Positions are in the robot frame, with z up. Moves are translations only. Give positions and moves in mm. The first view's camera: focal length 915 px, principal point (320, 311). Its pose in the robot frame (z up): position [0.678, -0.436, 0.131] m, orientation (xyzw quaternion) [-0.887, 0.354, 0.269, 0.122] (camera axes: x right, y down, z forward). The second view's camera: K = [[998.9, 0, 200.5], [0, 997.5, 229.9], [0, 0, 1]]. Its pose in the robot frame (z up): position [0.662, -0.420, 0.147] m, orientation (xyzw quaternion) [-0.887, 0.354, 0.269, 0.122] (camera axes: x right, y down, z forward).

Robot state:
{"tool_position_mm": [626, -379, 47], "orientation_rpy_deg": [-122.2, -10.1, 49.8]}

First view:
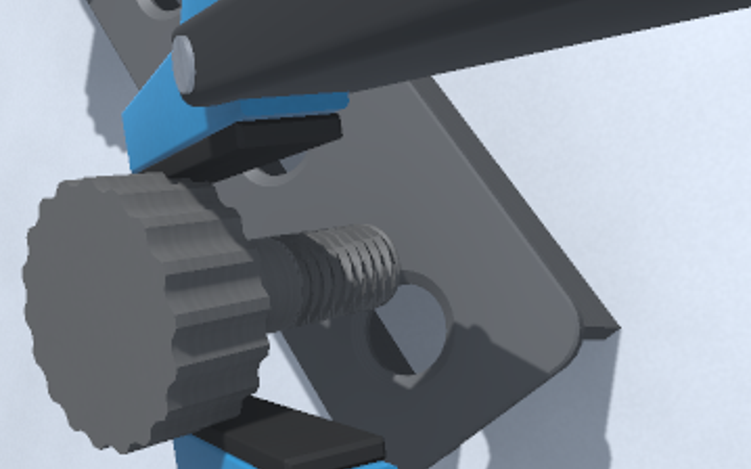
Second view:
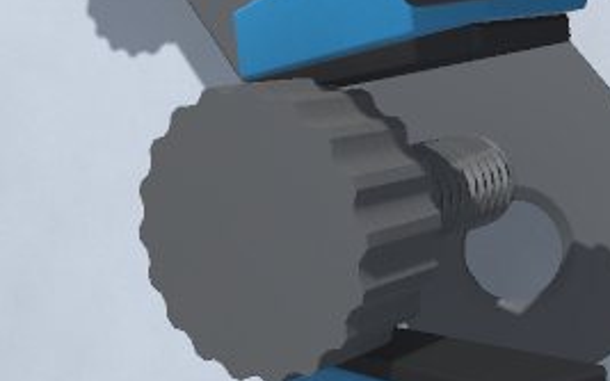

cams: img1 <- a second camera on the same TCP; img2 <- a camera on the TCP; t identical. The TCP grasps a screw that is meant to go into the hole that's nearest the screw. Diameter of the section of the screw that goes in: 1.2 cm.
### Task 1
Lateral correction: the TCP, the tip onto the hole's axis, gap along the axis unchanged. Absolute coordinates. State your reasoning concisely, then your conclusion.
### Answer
Now at [626, -379, 47]
Move by [-3, -9, 0]
x: 626 - 3 = 623
y: -379 - 9 = -388
z: 47 + 0 = 47
Answer: [623, -388, 47]
